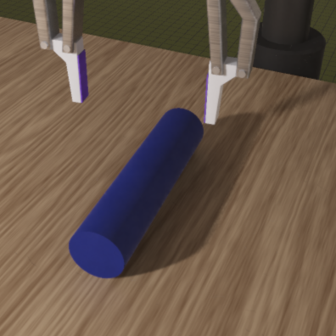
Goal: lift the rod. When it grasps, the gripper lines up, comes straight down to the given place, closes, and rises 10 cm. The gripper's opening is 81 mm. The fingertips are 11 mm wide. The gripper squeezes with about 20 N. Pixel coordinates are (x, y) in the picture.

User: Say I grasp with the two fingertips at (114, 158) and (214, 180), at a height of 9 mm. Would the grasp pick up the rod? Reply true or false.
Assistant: true
